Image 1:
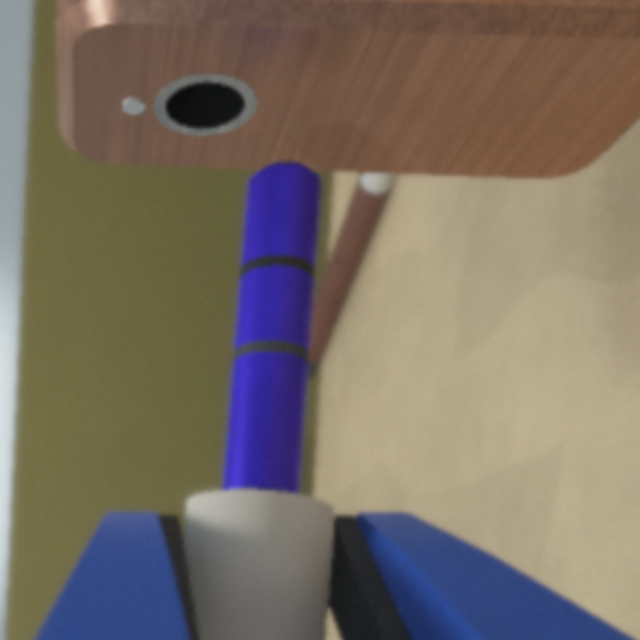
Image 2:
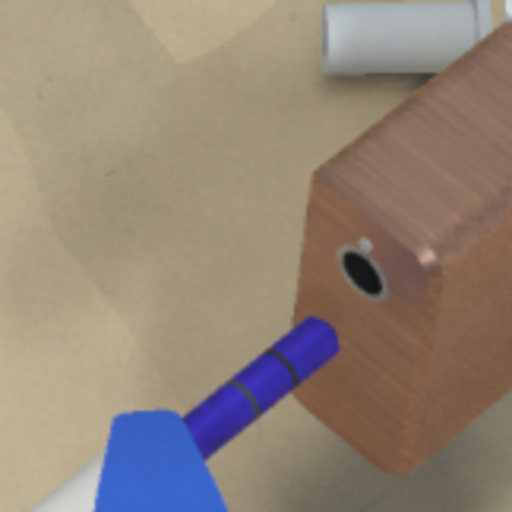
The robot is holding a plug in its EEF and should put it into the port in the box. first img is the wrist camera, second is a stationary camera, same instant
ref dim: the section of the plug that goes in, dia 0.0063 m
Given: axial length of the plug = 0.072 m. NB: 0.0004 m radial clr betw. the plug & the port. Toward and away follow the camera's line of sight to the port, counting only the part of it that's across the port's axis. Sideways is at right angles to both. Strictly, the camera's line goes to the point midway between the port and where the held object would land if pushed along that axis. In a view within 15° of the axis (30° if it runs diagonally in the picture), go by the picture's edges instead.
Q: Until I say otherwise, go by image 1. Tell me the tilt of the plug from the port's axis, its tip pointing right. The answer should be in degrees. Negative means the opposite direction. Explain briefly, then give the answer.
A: Tip at (285, 175)
30 mm back along its center line: (259, 507)
If it were straight, that would be at (275, 509)
The difference has a component of 16.1 px left
At about 12.05 px/mm, that's 16.1 / 12.05 = 1.3 mm
Its rear end leans asin(1.3 / 30) = 2° that way, so its tip points right
Final answer: 2
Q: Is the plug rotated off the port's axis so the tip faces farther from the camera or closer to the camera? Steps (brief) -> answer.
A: Tip at (285, 175)
30 mm back along its center line: (259, 507)
If it were straight, that would be at (275, 509)
The difference has a component of 2.0 px closer to the camera
At about 2.25 px/mm, that's 2.0 / 2.25 = 0.9 mm
Its rear end leans asin(0.9 / 30) = 2° that way, so its tip points farther from the camera
Final answer: Farther
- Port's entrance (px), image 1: (204, 105)
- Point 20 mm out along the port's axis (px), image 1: (196, 322)
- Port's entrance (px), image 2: (362, 273)
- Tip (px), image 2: (325, 332)
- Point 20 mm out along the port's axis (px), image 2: (257, 357)
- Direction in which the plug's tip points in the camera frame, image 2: [0.72, -0.51, 0.46]
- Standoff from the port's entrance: 6.3 mm
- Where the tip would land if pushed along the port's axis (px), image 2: (358, 306)
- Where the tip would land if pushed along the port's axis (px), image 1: (287, 108)
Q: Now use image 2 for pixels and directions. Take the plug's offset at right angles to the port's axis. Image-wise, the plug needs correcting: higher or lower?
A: Higher
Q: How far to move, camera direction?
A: 6.6 mm toward the camera.
